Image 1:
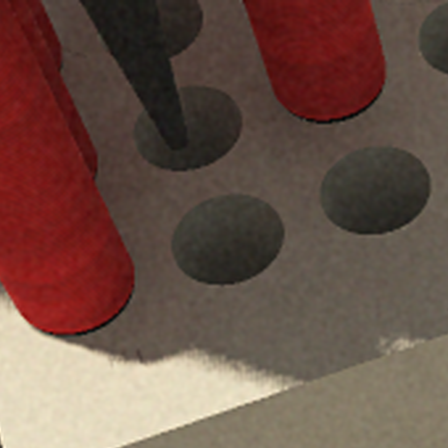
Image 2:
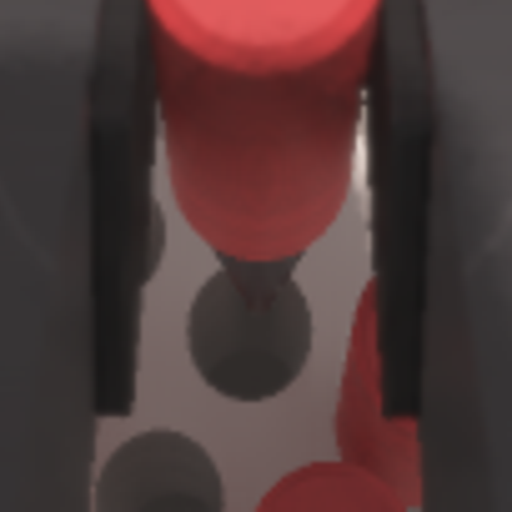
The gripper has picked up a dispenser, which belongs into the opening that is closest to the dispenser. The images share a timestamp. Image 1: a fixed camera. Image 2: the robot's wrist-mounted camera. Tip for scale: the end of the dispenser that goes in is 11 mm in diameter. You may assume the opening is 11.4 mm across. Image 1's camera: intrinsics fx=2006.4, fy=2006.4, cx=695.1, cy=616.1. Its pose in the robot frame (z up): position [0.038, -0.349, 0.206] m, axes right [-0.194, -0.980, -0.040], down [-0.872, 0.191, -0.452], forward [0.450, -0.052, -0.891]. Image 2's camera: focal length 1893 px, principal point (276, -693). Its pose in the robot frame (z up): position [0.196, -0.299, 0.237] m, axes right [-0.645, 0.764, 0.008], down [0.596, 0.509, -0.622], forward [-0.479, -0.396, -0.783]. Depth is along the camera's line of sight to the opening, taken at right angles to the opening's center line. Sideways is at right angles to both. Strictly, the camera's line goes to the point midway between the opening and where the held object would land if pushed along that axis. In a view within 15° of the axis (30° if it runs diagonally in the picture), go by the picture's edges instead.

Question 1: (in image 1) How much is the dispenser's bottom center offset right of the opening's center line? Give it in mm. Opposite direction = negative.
-0.9

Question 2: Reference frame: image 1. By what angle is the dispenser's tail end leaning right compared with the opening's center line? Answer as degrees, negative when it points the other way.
0
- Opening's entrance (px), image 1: (227, 239)
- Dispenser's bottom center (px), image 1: (177, 141)
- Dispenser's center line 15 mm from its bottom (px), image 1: (130, 26)
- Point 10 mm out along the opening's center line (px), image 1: (202, 174)
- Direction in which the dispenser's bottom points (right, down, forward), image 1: [0.04, 0.45, 0.89]
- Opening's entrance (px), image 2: (249, 329)
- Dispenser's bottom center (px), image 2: (258, 299)
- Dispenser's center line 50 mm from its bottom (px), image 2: (260, 132)
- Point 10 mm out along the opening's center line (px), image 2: (249, 306)
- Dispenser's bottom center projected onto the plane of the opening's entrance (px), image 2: (258, 335)
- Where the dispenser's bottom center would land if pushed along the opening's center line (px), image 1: (218, 242)

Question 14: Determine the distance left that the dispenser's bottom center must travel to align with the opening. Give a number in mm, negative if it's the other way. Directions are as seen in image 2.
0.8

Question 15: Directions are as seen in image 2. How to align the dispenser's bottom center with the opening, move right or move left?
Left
